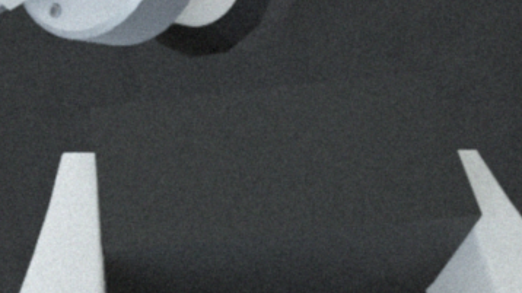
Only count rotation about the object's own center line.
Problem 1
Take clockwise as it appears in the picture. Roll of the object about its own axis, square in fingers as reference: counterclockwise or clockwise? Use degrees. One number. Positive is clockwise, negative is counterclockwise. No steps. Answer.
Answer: -6

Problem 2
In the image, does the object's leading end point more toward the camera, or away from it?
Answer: Away

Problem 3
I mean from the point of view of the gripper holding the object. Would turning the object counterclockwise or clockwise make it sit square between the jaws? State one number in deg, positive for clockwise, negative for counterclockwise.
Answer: 6
